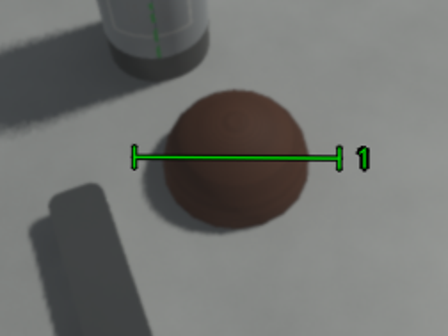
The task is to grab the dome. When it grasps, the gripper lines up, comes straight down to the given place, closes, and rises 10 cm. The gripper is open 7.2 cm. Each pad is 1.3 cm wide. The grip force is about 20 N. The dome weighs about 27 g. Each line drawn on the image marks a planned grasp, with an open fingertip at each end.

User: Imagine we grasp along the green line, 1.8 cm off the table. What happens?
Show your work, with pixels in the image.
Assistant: Open fingertips: [134, 157] and [339, 158]
Way in: clear.
The fingers overlap it by 1.0 cm from their tips.
They meet a corner or a slope.
That's too steep for friction to hold.
Answer: It slips out of the fingers as they lift.
